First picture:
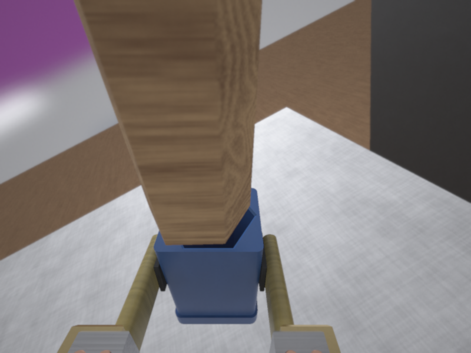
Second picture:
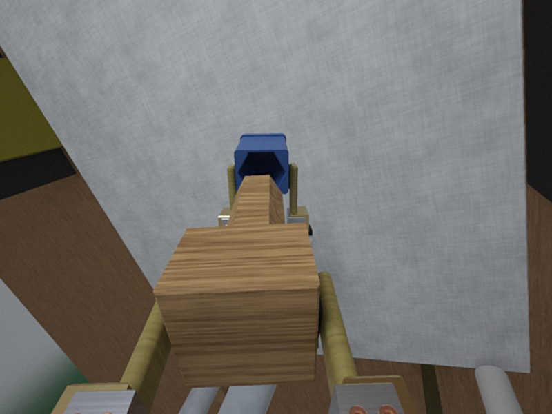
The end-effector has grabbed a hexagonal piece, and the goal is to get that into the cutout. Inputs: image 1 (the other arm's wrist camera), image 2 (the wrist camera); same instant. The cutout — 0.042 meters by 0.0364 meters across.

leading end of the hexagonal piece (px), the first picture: (200, 206)
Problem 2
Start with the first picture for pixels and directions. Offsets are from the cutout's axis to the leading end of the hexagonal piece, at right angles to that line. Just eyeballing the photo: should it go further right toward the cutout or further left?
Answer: It should go further right.
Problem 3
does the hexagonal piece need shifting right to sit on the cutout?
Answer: yes
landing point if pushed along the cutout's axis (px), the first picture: (204, 236)
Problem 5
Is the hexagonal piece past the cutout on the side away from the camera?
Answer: No
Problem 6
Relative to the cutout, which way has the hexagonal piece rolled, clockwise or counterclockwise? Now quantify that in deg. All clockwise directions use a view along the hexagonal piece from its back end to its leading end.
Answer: counterclockwise, 2°
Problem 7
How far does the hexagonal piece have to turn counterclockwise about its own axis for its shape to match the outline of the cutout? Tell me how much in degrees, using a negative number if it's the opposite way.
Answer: -2
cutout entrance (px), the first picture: (212, 215)
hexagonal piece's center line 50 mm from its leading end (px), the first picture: (179, 70)
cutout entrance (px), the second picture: (261, 173)
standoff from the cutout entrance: 19 mm
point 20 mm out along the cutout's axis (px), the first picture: (209, 183)
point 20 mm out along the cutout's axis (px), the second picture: (261, 180)
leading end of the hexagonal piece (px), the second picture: (258, 194)
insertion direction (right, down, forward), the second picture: [-0.02, -0.42, 0.91]
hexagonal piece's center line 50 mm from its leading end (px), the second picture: (255, 225)
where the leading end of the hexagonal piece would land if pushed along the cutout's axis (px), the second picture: (259, 186)
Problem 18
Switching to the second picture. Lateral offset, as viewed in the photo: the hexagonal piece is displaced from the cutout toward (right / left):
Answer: Left
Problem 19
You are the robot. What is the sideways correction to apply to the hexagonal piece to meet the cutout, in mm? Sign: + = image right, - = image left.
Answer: +1 mm
